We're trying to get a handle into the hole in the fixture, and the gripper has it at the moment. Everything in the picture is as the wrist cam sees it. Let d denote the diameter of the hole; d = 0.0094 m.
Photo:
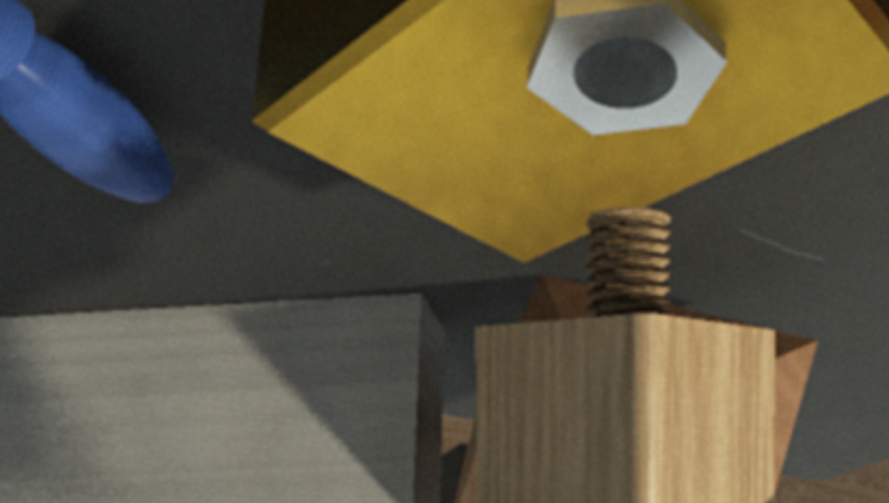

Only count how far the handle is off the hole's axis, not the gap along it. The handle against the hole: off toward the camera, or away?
away
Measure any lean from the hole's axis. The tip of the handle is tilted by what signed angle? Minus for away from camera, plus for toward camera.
+20°
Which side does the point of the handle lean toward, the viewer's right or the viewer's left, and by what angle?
The viewer's right, 2°
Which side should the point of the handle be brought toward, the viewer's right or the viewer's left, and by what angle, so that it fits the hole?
The viewer's left, 2°
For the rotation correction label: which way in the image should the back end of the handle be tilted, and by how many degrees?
Right, 2°
